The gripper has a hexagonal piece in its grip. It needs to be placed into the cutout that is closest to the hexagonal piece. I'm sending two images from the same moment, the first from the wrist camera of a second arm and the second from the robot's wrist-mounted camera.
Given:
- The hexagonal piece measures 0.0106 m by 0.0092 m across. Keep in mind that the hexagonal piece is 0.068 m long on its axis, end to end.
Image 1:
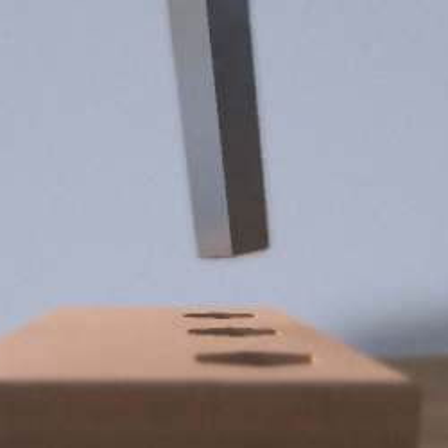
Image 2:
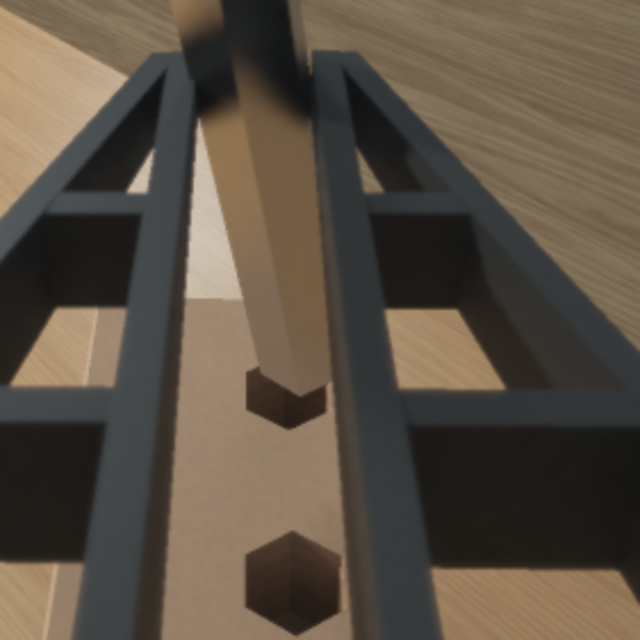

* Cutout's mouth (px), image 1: (219, 315)
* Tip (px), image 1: (234, 250)
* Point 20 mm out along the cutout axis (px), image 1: (223, 157)
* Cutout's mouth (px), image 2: (287, 391)
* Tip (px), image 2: (304, 355)
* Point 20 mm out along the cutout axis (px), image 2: (292, 266)
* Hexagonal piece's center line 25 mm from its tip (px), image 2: (277, 212)
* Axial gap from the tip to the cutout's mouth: 8.4 mm
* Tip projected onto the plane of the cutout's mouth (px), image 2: (301, 405)
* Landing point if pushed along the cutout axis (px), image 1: (232, 316)
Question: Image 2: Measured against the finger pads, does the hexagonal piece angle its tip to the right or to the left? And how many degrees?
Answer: 7.6 deg right
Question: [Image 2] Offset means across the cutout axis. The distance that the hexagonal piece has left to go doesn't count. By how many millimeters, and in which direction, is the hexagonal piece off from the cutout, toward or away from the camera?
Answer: 1.9 mm toward the camera
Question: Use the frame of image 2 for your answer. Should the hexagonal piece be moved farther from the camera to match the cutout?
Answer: Yes
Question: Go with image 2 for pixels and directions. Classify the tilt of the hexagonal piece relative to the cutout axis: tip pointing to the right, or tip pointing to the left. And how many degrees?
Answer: 7.5 deg right
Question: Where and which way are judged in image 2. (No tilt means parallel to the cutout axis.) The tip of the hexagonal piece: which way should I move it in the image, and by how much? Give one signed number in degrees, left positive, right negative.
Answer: 7.5°
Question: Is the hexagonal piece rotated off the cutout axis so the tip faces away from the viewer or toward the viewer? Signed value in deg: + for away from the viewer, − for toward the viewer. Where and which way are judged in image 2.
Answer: +9.9
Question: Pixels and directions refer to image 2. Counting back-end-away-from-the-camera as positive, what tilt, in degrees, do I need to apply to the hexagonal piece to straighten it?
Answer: 9.9 degrees
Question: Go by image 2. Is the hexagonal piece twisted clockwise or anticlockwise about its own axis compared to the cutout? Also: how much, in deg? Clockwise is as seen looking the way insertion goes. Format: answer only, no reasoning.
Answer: 7.2 deg clockwise
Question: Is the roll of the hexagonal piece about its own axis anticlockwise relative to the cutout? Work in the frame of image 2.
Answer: No
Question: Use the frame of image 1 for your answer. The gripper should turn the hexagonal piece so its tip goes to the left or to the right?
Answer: So the tip goes to the left.
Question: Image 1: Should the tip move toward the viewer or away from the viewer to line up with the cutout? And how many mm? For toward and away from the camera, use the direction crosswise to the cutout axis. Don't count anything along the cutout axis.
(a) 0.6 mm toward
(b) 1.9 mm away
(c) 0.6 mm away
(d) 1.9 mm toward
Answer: b
